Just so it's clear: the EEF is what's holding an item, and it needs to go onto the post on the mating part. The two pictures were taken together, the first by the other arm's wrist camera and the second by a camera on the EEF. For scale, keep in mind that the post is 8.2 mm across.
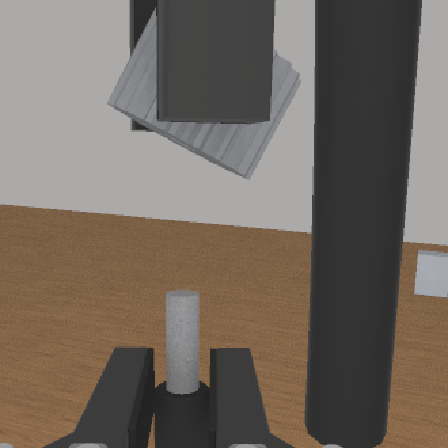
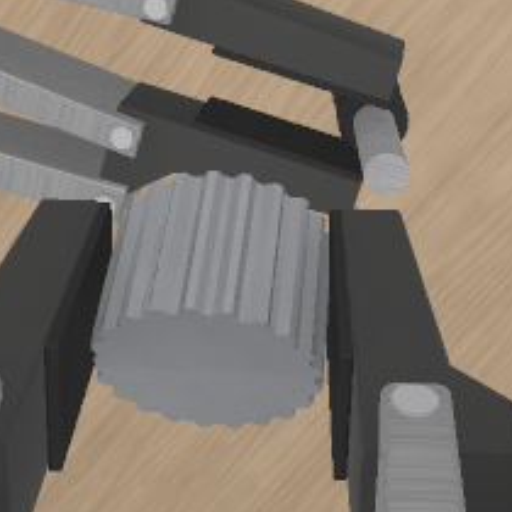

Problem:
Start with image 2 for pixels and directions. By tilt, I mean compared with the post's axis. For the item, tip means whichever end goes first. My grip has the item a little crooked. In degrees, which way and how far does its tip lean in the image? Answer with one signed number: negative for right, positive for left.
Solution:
-8°
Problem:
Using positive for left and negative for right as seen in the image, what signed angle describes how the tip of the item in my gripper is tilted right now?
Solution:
-8°
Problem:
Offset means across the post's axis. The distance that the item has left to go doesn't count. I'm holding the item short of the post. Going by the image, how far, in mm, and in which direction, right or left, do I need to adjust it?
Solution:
26 mm, right
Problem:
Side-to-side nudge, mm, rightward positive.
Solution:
26 mm
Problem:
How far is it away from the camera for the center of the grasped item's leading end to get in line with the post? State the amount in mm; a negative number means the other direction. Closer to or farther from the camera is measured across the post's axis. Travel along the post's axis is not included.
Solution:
9
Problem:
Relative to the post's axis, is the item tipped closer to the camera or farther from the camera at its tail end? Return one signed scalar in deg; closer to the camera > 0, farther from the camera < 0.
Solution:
-26
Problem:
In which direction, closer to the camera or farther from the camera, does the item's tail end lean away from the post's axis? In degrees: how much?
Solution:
Farther, 26 degrees
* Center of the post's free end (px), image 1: (182, 293)
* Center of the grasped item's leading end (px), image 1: (179, 142)
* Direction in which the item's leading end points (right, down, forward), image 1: [-0.47, 0.88, 0.08]
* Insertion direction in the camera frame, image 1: [-0.01, 0.99, 0.12]
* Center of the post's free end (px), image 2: (386, 174)
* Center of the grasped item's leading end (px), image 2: (226, 238)
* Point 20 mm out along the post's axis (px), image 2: (400, 227)
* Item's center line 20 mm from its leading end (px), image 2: (206, 367)
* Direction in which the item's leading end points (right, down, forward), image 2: [0.09, -0.69, 0.72]
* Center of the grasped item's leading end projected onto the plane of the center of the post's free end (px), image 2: (234, 141)
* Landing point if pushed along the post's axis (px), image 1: (179, 321)
